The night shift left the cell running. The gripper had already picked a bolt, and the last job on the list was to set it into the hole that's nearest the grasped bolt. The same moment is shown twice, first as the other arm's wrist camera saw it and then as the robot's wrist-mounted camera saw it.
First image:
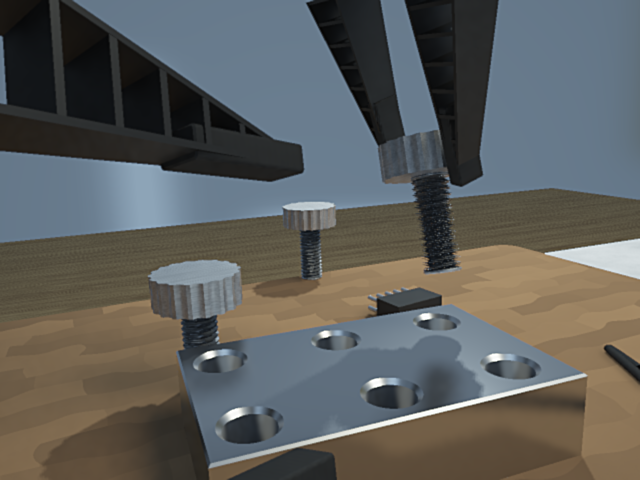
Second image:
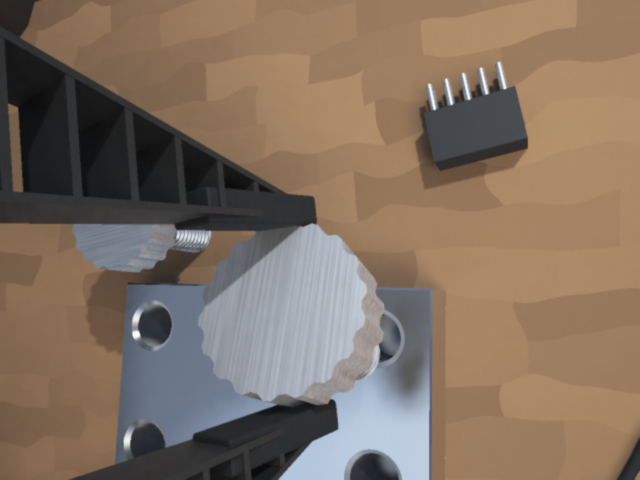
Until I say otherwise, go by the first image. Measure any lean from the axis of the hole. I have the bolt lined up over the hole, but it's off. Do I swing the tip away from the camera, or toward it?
Away from the camera.
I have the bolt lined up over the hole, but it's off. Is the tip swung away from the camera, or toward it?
Toward the camera.
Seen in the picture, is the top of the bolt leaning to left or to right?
left
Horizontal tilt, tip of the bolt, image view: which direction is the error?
Right
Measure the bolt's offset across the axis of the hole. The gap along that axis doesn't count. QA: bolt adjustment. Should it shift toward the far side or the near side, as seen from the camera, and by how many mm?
Far side, 4 mm
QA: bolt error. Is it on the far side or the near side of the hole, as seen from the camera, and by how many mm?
Near side, 4 mm
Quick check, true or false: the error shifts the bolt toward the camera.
True
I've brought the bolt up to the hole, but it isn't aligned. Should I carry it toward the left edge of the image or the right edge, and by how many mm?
The left edge, 3 mm
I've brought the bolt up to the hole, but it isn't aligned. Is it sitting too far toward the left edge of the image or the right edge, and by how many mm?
The right edge, 3 mm
